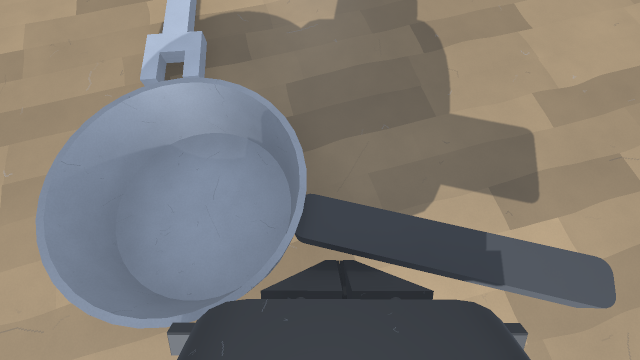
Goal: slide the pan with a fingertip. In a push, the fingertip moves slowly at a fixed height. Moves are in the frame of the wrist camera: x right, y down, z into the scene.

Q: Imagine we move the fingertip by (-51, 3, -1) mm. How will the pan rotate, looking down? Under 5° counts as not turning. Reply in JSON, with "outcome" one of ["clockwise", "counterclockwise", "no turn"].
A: {"outcome": "clockwise"}

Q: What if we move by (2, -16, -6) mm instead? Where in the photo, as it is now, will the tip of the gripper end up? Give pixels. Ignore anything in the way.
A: (343, 241)

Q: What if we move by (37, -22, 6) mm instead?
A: (405, 224)
